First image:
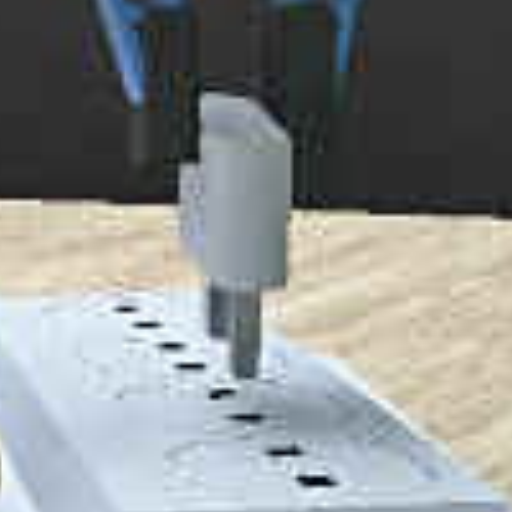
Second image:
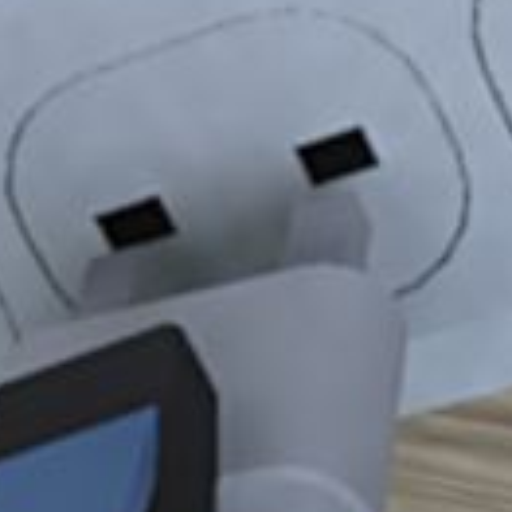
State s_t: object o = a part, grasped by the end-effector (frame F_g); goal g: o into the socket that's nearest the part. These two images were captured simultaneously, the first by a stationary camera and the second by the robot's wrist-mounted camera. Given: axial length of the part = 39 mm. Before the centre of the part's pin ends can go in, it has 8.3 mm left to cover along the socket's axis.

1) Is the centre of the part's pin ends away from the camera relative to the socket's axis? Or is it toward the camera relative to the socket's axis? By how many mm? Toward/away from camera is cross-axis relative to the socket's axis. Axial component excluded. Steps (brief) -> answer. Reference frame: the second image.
The second image: leading end at (229, 238), socket at (235, 191)
The first image: leading end at (229, 354), socket at (234, 405)
Let g be the gap along the axis, d the offset away from the second image's camera, and s the offset to the right in the second image
s ≈ -0.2 mm
In the second image it looks 4.4 mm out along the axis: 0.58 g + 0.81 d = 4.4
In the first image it looks 8.2 mm out along the axis: 0.98 g - 0.06 d + 0.17 s = 8.2
Solving: g = 8.4 mm, d = -0.6 mm
So: 0.6 mm toward
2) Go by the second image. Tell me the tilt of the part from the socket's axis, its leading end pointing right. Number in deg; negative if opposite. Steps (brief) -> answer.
Leading end at (229, 238)
10 mm back along its center line: (210, 311)
If it were straight, that would be at (222, 306)
The difference has a component of 11.2 px left
At about 10.99 px/mm, that's 11.2 / 10.99 = 1.0 mm
Its back end leans asin(1.0 / 10) = 6° that way, so its leading end points right
So: 6
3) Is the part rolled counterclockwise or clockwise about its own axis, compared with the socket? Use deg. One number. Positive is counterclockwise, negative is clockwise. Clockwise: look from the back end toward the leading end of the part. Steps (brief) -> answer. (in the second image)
Across its leading end, its midline runs from (99, 270) to (364, 204)
Matched to the socket, that would run from (99, 270) to (364, 204)
So it's rolled about 0°
So: 0
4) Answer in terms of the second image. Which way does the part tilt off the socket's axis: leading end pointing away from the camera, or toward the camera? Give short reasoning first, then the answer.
If it were straight, the part would be seen about 37° from end-on
It's seen about 41° from end-on
Its back end leans 41 - 37 = 4° away from the camera, so its leading end points toward the camera
So: toward
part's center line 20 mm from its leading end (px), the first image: (232, 233)
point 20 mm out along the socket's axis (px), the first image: (231, 281)
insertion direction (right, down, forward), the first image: [0.01, 1.00, -0.05]
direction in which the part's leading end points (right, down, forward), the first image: [-0.01, 1.00, 0.07]
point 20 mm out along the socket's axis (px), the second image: (222, 323)
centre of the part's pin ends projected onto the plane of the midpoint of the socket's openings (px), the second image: (234, 186)
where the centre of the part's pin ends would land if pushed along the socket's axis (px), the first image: (230, 405)
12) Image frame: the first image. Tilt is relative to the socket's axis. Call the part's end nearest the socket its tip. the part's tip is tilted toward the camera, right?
no
